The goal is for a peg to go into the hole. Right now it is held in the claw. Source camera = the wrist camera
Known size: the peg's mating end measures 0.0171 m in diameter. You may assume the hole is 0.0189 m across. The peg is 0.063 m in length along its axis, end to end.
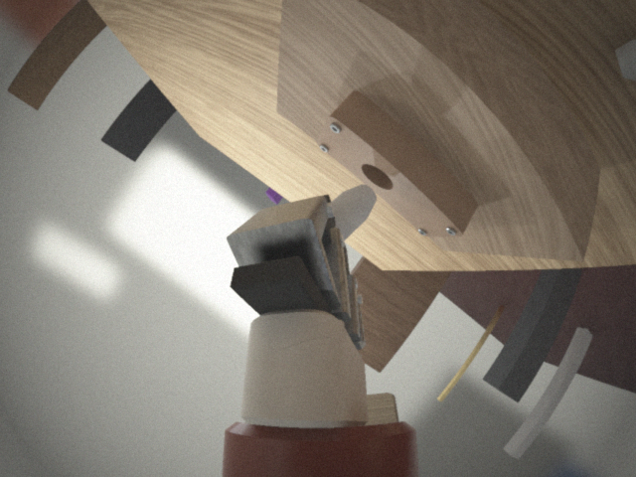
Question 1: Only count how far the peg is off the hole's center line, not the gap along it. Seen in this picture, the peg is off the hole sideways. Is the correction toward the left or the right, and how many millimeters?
Toward the left, 1 mm
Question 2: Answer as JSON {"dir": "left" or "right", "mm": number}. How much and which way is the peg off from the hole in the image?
{"dir": "right", "mm": 1}
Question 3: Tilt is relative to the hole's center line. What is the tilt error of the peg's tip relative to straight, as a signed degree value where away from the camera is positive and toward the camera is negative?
+13°
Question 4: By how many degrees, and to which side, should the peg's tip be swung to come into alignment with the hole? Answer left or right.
9 degrees, left
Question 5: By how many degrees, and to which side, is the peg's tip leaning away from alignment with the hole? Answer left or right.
9 degrees, right
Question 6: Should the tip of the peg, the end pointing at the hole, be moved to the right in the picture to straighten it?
No
